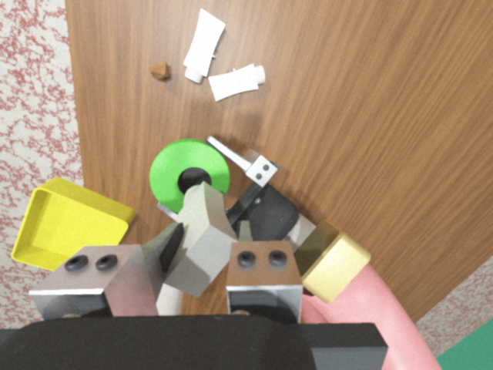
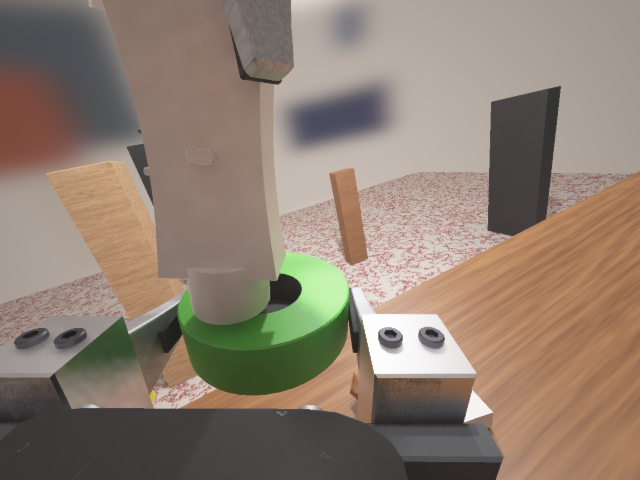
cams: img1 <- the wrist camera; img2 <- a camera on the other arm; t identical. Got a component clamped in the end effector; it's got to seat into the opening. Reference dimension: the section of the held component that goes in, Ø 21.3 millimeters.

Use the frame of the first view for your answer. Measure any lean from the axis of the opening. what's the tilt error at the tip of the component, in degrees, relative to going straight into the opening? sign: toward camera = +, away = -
-3°
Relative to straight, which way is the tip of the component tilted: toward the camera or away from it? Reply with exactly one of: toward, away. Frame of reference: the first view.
away
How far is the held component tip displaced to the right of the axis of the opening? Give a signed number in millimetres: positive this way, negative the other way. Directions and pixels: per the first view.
2.6
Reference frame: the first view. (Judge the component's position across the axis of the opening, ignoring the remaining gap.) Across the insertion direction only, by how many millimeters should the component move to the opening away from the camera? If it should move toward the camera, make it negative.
-11.6 mm
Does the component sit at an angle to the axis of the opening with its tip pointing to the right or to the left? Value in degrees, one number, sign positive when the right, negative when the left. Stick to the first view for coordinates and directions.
1
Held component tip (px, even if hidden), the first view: x=199, y=198
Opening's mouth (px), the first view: x=194, y=182
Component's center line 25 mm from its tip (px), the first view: x=200, y=213
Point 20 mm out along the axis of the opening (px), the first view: x=195, y=193
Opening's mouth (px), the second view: x=265, y=290
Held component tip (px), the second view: x=233, y=302
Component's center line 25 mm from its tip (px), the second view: x=223, y=218
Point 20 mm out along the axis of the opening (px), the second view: x=258, y=233
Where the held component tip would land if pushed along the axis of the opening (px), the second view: x=234, y=308
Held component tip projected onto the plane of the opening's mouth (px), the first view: x=199, y=197
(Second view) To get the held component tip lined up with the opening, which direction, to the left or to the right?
Right
